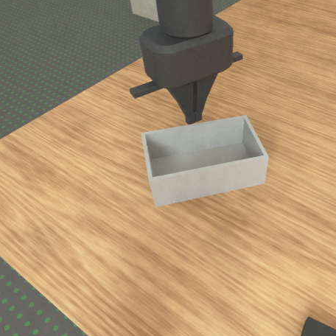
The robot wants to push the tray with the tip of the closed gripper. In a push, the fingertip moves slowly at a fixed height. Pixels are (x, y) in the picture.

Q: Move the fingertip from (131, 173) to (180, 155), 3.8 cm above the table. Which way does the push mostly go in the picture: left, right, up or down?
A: right

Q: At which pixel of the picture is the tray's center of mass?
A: (203, 161)

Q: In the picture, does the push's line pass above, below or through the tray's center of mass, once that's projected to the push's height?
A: Through it

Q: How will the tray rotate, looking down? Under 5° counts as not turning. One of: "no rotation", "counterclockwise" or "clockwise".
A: no rotation
